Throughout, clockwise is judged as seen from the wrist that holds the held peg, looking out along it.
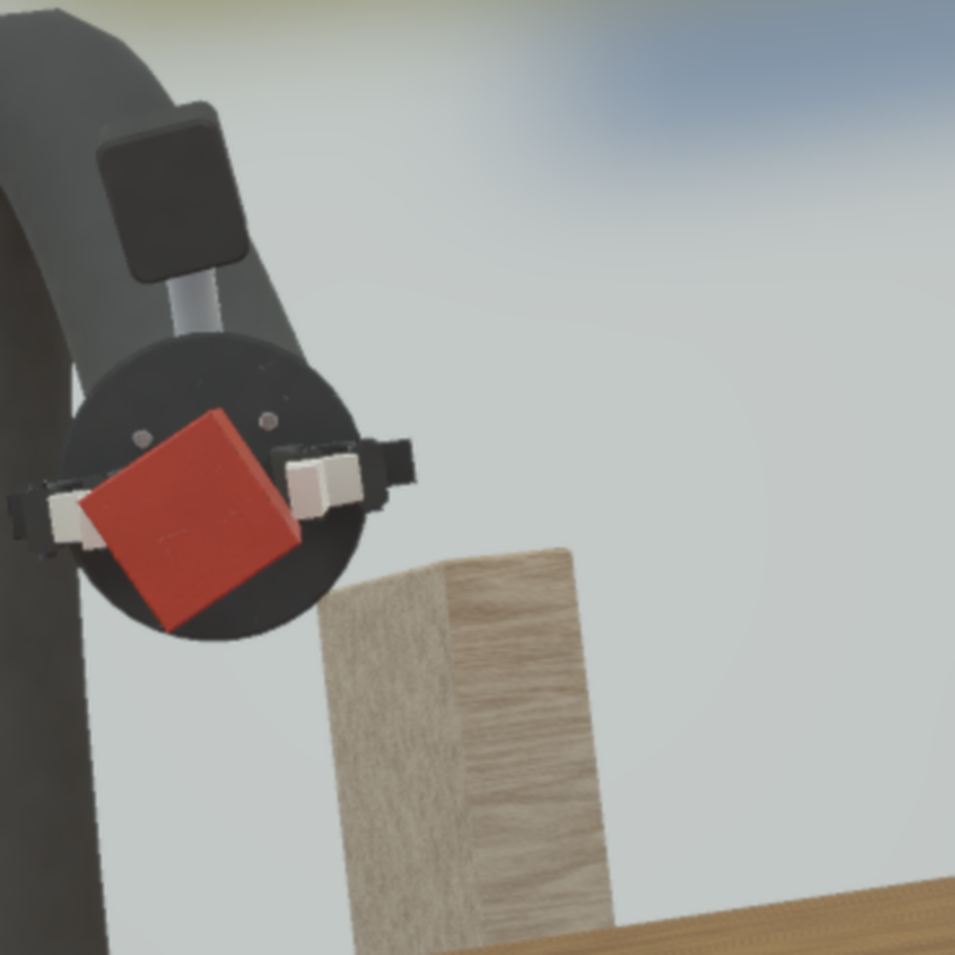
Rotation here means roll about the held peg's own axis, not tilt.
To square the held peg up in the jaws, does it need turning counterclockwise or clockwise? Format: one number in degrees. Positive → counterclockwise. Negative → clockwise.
26.3

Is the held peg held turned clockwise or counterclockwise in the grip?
Clockwise
